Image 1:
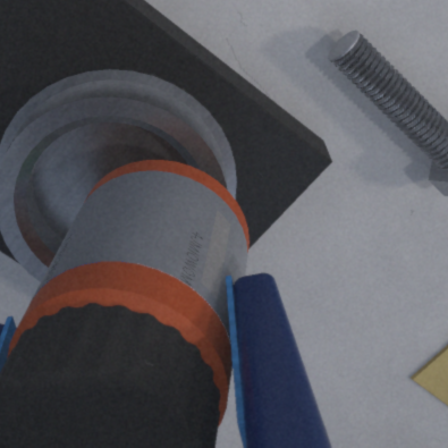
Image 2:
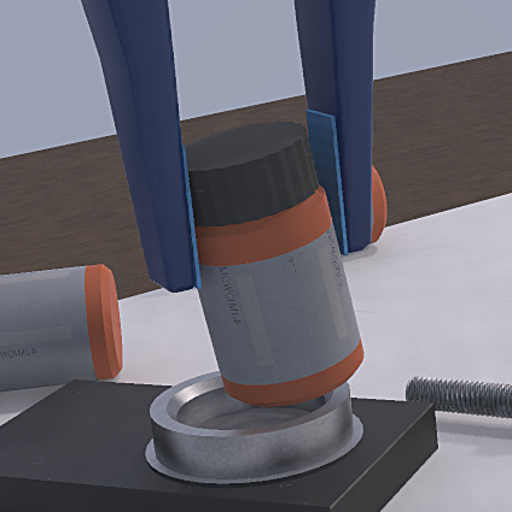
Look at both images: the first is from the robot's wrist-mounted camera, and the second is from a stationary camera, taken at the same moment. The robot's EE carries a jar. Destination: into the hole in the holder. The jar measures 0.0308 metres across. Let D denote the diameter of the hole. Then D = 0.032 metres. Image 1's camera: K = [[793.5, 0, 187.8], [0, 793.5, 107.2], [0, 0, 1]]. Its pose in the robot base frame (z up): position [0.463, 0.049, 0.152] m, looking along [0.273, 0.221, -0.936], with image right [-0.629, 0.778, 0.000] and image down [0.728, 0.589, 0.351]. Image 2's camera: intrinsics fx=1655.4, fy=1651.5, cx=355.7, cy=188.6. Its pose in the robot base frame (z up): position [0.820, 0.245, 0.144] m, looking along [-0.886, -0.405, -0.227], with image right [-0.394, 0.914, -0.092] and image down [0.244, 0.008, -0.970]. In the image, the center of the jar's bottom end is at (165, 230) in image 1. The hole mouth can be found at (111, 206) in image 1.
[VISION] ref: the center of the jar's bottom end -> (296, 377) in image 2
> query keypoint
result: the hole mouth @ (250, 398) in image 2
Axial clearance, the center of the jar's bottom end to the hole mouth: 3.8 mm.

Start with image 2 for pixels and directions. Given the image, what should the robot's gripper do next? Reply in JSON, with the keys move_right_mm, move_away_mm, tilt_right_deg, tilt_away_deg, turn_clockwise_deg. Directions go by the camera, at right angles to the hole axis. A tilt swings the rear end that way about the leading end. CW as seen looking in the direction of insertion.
{"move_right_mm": -10.3, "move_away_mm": 1.0, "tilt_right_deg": 8, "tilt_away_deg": 4, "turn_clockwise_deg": 0}
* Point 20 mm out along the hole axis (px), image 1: (100, 265)
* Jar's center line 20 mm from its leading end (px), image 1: (143, 297)
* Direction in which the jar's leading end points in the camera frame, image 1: [0.15, -0.39, 0.91]
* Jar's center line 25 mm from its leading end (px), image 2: (268, 270)
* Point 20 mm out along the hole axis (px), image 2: (240, 309)
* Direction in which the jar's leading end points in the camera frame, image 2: [0.22, 0.93, 0.30]
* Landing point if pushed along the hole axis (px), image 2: (298, 394)
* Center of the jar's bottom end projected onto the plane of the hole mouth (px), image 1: (165, 220)
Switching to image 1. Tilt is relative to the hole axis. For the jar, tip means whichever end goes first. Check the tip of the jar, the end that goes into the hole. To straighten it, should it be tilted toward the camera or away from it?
Away from it
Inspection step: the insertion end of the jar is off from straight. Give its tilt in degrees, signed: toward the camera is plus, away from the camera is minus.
3.6°
